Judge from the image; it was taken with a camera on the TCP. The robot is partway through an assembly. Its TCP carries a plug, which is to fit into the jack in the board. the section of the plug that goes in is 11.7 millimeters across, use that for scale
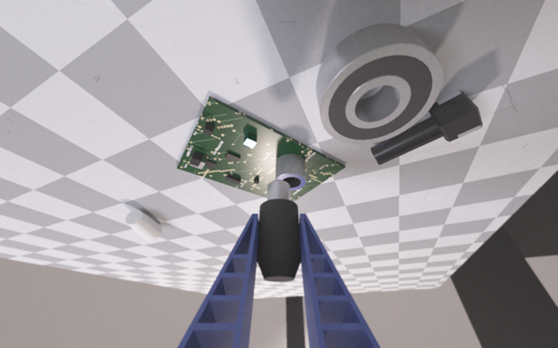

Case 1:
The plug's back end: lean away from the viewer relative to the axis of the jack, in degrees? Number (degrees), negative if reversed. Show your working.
If it were straight, the plug would be seen about 56° from end-on
It's seen about 56° from end-on
Its back end leans 56 - 56 = 0°
Answer: 0

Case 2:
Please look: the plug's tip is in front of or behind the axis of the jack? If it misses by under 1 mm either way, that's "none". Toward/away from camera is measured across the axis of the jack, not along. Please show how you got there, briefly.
Tip at (278, 184), jack at (290, 182)
Gap along the axis ≈ 10.7 mm
Pushed straight in, it lands at (278, 167)
Its miss has a component of 14.9 px toward the viewer
Scale that way ≈ 1.01 px/mm
Offset = 14.9 / 1.01 = 14.8 mm
Answer: in front

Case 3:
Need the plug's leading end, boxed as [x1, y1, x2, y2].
[270, 179, 286, 188]

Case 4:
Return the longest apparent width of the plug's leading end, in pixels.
16

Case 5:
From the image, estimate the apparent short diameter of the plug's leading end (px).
9

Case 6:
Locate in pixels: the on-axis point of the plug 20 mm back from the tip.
(278, 219)

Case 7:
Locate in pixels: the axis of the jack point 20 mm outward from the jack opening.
(292, 212)

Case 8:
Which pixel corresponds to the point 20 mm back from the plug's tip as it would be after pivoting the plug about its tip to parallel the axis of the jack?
(278, 219)
